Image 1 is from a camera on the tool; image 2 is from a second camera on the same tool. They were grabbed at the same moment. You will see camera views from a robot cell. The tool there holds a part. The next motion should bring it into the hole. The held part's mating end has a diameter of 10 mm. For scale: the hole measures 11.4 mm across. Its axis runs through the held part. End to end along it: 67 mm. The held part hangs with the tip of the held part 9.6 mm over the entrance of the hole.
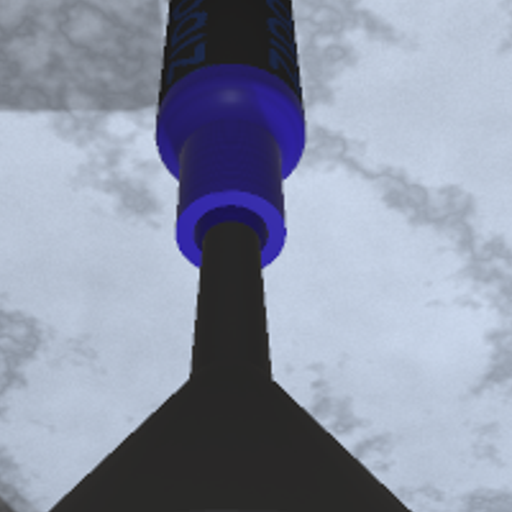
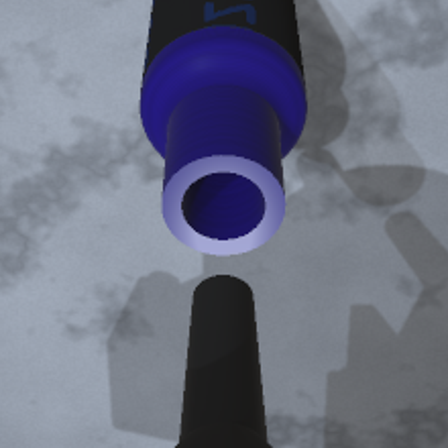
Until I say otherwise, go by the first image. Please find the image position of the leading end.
[231, 243]
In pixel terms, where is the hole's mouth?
[230, 234]
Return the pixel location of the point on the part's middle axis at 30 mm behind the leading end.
[230, 437]
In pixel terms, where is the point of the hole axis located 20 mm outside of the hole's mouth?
[230, 342]
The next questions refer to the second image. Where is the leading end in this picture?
[223, 298]
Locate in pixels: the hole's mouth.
[223, 206]
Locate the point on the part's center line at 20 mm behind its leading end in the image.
[223, 426]
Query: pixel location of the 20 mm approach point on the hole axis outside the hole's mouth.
[223, 314]
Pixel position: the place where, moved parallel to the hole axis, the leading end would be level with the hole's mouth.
[223, 248]
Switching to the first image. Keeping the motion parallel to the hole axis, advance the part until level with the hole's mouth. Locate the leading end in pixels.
[231, 197]
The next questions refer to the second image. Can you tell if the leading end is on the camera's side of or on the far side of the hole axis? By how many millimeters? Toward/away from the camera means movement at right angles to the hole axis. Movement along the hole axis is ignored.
far side, 7 mm
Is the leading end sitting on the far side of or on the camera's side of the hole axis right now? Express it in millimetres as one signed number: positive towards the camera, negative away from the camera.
-7
